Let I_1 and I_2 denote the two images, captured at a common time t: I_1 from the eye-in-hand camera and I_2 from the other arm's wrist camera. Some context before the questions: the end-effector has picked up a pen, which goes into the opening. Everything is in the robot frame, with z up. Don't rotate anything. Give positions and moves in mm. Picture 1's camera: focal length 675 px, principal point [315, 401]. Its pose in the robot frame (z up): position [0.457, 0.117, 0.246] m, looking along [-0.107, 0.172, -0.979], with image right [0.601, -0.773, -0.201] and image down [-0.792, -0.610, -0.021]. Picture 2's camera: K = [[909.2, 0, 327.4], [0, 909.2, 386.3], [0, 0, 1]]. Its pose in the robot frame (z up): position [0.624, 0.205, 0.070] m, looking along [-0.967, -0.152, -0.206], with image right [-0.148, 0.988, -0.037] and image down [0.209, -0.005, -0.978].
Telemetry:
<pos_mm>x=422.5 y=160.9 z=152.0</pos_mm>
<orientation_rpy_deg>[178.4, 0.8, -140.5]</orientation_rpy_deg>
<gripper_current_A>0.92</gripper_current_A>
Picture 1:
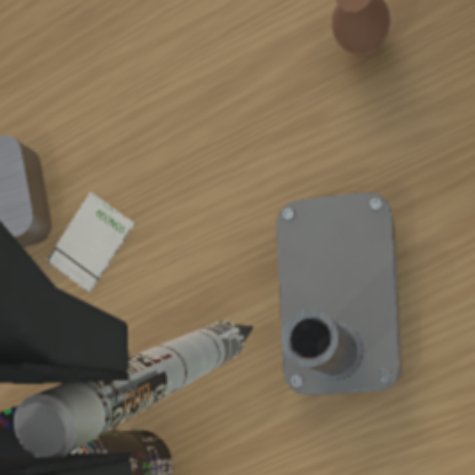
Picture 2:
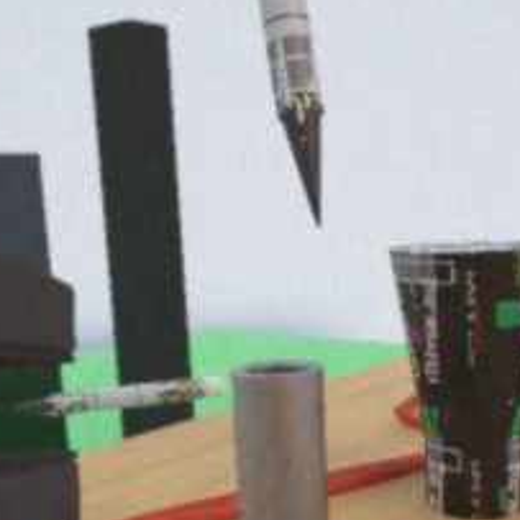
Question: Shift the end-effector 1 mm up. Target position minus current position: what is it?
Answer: x=0.0 y=0.0 z=1.0
